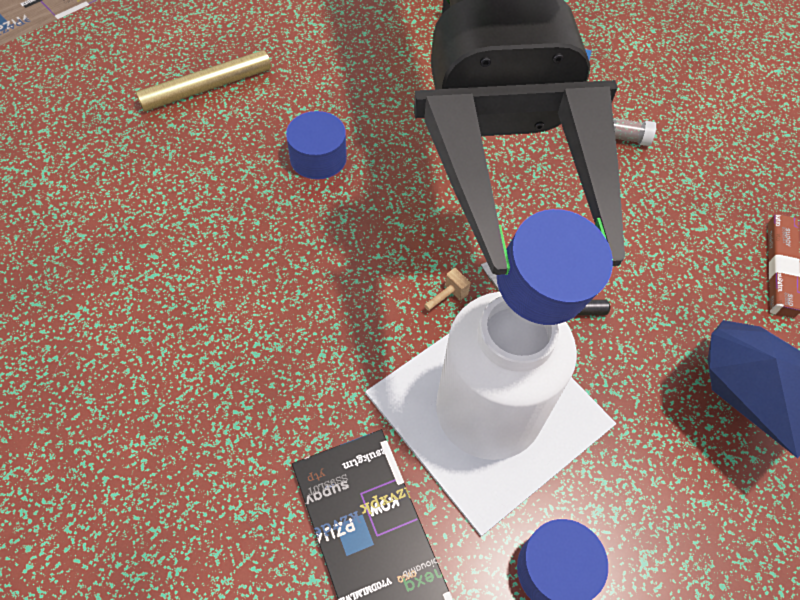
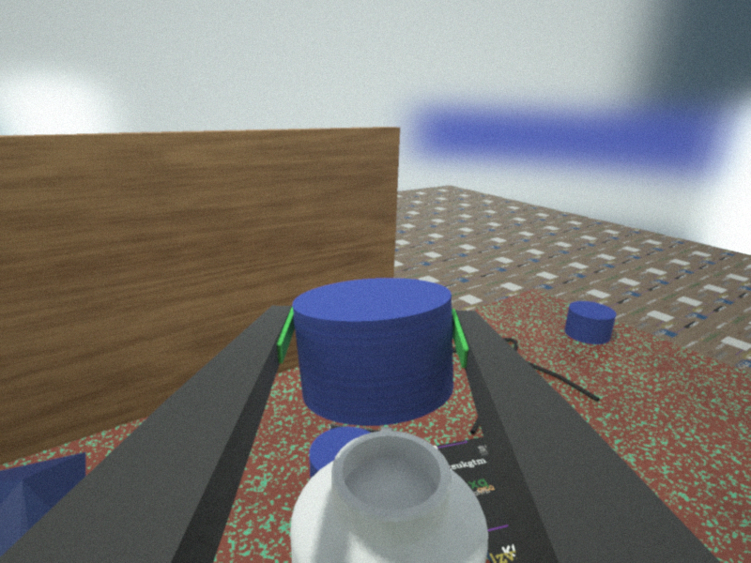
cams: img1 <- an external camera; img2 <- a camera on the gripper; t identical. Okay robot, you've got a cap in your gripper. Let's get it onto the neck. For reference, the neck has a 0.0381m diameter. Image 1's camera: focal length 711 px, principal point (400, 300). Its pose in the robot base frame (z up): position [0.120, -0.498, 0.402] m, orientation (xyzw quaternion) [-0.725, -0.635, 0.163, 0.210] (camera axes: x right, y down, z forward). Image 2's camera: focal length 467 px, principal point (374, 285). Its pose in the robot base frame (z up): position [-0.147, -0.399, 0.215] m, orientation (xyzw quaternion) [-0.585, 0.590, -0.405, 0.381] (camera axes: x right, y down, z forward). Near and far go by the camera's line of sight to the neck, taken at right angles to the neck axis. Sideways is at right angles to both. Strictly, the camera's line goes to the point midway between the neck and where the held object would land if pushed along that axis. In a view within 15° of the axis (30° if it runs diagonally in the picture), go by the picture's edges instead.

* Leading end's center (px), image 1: (542, 280)
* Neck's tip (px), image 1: (519, 326)
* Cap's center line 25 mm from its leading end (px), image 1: (562, 255)
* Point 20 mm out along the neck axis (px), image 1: (527, 305)
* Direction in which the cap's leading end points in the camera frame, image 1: [-0.13, 0.38, 0.91]
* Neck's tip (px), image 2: (391, 469)
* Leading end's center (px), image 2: (377, 386)
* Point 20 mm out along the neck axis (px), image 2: (393, 417)
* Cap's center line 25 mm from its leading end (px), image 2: (372, 301)
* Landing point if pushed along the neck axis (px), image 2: (374, 478)
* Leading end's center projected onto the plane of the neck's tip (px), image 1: (528, 318)

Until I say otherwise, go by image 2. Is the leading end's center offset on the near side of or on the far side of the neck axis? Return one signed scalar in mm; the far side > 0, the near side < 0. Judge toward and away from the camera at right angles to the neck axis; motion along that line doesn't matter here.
-4

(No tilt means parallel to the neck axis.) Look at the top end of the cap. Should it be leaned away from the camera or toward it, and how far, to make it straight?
Toward the camera, 8.3 degrees

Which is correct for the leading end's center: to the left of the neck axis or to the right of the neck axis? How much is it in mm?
Left, 5 mm

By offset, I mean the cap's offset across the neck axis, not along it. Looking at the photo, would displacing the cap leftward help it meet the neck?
No

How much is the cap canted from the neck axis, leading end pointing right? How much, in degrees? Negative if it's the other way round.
5.4

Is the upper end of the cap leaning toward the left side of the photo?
Yes

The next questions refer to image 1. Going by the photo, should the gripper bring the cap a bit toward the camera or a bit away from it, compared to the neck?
A bit toward the camera, 6 mm.
